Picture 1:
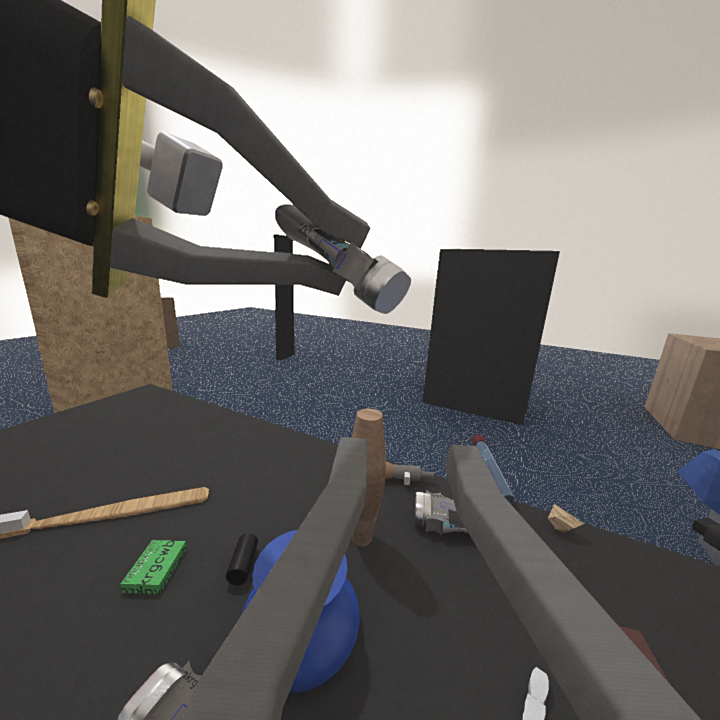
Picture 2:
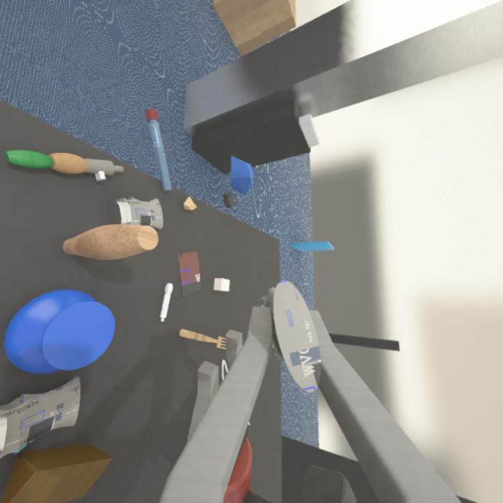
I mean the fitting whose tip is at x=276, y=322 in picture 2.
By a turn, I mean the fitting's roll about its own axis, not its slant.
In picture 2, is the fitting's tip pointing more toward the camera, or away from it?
away
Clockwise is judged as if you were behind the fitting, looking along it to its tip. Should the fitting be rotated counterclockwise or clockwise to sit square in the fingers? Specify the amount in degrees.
clockwise, 16 degrees
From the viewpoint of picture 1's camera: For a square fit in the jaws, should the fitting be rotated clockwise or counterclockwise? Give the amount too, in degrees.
counterclockwise, 16 degrees
